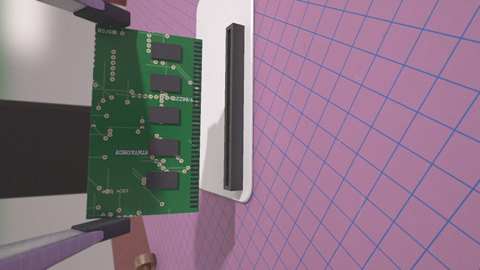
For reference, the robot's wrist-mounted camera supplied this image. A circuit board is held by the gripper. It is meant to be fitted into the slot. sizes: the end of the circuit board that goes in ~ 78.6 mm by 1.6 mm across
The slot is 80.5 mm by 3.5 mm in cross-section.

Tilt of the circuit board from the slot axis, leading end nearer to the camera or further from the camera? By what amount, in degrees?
11° nearer
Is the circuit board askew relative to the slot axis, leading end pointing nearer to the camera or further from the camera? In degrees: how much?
11° nearer
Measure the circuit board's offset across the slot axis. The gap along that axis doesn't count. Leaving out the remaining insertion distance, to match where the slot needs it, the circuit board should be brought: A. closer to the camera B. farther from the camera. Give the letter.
B
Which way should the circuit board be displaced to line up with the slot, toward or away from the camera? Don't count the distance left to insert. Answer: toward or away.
away
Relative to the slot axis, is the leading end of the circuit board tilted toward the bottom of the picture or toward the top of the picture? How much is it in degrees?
1° up
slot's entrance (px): (228,106)
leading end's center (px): (200,124)
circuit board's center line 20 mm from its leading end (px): (154,122)
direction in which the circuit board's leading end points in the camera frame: [0.94, 0.04, 0.34]
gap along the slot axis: 17.8 mm
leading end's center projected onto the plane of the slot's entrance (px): (234,126)
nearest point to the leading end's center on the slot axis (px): (195,103)
